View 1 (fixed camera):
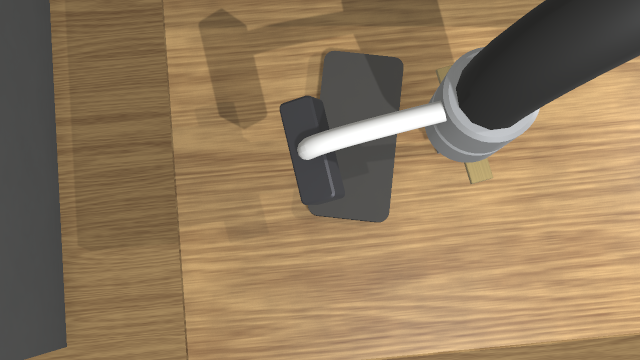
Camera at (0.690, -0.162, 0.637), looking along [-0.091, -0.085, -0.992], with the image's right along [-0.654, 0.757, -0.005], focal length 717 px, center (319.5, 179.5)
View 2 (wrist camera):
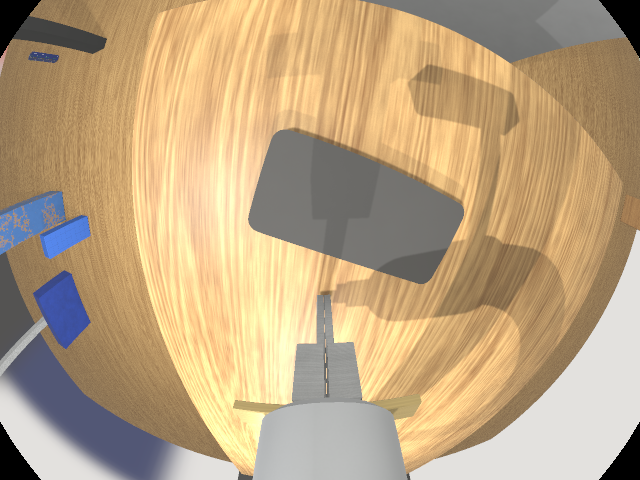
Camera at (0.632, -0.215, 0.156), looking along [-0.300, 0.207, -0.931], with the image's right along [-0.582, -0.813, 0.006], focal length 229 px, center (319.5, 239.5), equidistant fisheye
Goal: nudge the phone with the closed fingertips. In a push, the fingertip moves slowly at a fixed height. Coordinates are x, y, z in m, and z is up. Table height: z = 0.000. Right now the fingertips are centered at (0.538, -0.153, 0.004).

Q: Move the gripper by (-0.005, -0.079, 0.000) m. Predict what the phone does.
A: It slides, and turns counterclockwise by about 20° (seen from above).
